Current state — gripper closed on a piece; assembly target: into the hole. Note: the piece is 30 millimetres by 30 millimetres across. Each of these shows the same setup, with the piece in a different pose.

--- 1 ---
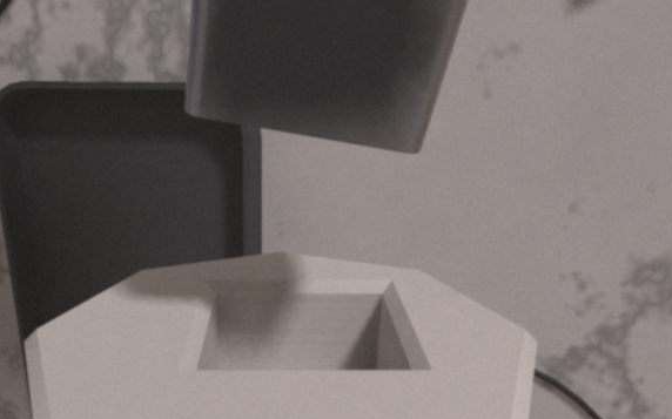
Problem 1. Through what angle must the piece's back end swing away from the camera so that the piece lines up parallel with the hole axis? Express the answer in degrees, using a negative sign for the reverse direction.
12

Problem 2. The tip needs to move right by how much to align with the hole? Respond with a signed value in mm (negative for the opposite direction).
0.1
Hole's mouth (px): (301, 318)
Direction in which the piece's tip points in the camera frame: [-0.16, 0.75, 0.64]
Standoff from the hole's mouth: 34.3 mm

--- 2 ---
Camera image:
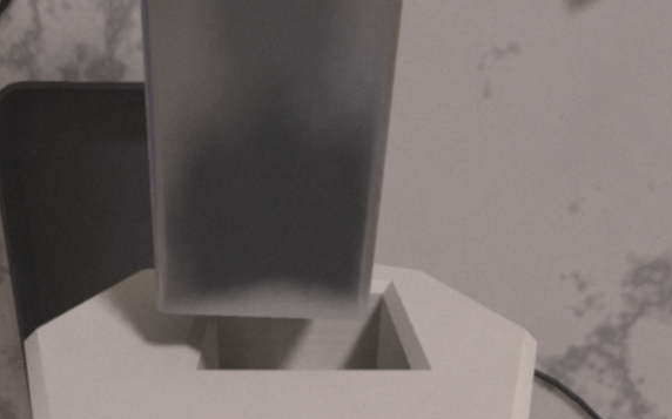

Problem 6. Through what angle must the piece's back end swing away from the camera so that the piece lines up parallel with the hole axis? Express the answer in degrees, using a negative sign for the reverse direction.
0

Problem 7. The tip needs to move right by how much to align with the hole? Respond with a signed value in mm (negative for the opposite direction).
6.0
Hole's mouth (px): (301, 318)
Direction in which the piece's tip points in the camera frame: [-0.04, 0.89, 0.45]
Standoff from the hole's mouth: 7.0 mm

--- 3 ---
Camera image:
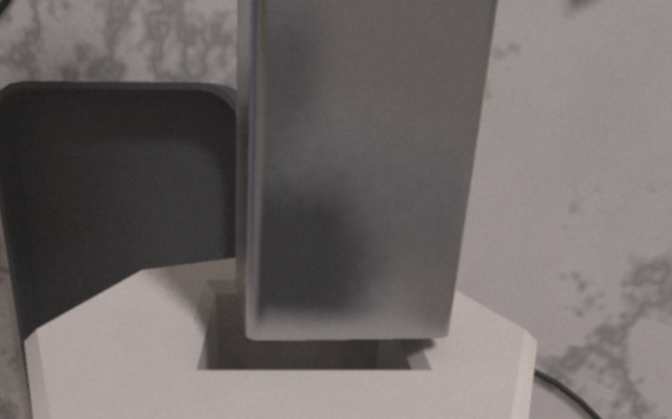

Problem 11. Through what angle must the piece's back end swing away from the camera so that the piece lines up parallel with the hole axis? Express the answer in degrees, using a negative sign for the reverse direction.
-5

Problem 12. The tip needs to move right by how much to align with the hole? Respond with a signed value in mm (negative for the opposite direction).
-4.8
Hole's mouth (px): (301, 318)
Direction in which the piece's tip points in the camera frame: [-0.04, 0.92, 0.39]
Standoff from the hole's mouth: 2.4 mm

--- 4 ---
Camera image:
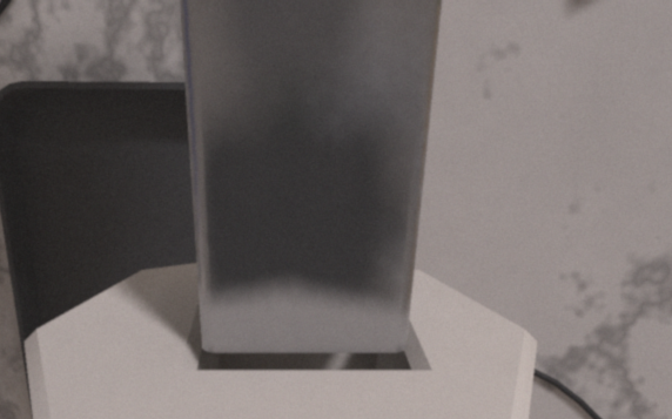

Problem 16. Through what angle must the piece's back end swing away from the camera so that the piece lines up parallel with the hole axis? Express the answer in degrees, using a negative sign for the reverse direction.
0

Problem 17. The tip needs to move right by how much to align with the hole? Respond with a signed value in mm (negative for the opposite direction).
0.0
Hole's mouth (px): (301, 318)
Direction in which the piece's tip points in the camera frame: [0.00, 0.89, 0.46]
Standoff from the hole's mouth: 1.3 mm

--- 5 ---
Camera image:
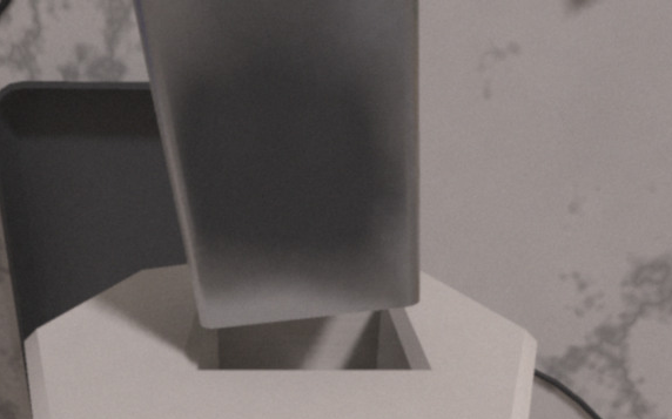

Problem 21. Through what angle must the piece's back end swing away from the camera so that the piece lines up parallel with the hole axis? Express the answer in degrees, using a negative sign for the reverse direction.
4

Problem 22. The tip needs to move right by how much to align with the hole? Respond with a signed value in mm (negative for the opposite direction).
-0.4
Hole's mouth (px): (301, 318)
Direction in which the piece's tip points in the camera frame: [0.12, 0.85, 0.52]
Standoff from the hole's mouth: 9.6 mm

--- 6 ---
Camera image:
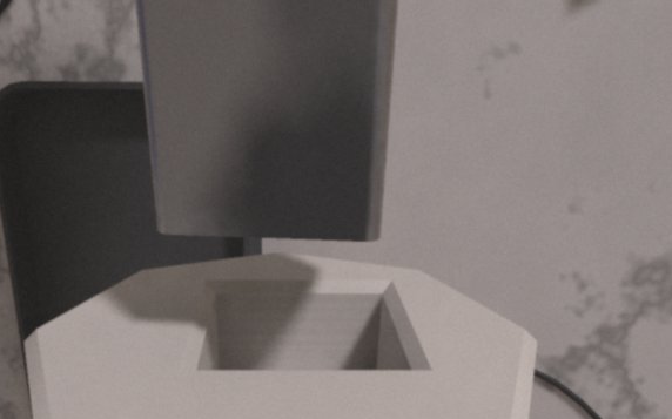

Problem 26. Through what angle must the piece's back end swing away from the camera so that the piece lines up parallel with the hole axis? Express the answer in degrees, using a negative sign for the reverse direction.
1

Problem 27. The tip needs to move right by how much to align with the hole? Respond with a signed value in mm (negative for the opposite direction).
3.6
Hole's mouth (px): (301, 318)
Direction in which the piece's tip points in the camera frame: [0.00, 0.88, 0.47]
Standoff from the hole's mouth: 18.7 mm

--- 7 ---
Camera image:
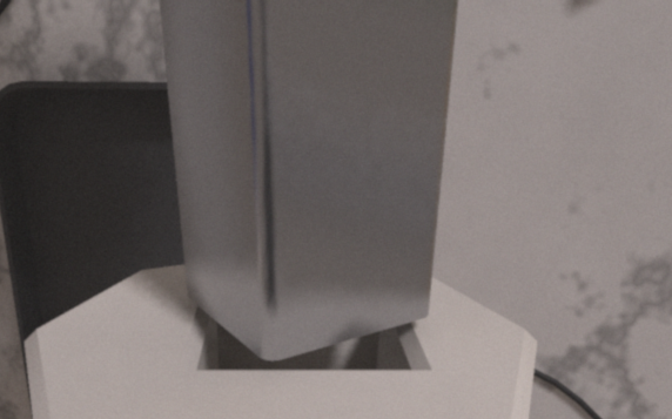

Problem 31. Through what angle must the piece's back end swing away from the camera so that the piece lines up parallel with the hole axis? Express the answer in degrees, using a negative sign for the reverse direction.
0

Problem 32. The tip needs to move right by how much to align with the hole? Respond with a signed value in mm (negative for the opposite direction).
-0.2
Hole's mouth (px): (301, 318)
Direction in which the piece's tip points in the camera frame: [0.02, 0.89, 0.46]
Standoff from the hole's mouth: 2.4 mm

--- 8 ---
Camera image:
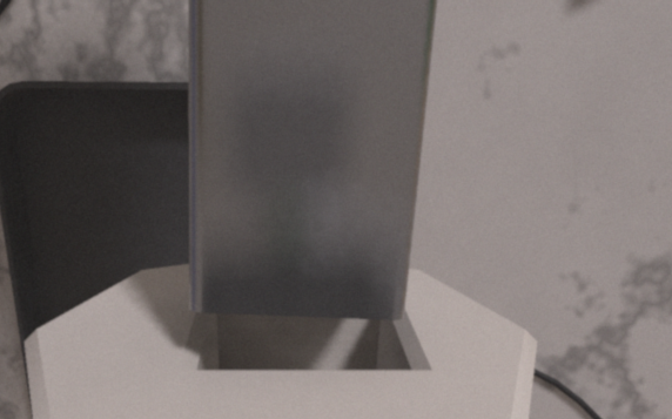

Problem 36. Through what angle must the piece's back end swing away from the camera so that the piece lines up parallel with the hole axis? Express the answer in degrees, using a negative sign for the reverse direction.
-9

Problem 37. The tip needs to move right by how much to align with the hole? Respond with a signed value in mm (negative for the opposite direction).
1.2
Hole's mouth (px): (301, 318)
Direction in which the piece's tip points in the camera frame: [-0.04, 0.95, 0.31]
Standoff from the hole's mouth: 5.4 mm
